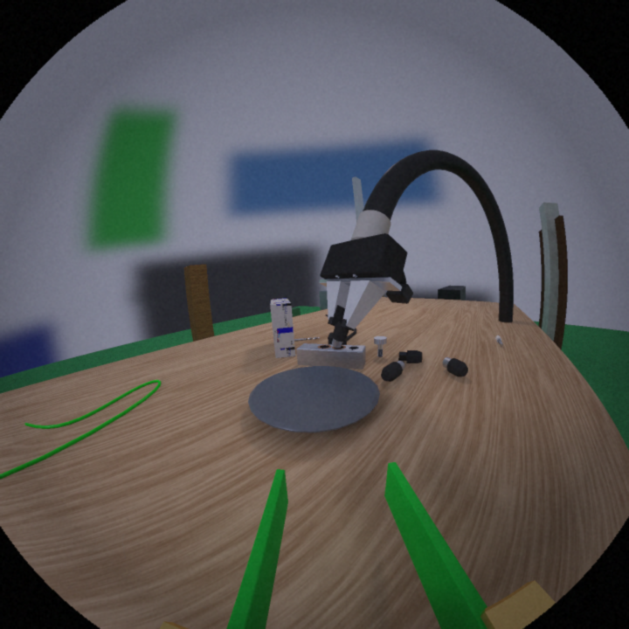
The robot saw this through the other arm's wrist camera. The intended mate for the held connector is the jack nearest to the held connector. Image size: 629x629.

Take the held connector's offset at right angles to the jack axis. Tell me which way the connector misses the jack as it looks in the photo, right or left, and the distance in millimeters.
Left, 3.7 millimeters
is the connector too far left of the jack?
yes
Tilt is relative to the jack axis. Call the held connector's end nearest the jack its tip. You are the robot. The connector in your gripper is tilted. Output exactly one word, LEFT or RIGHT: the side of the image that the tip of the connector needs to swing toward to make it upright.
RIGHT
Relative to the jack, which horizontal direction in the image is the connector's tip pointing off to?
Left
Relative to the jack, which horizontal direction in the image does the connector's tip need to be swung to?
Right
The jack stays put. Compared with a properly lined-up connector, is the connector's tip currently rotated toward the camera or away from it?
The tip is rotated 19° away from the camera.
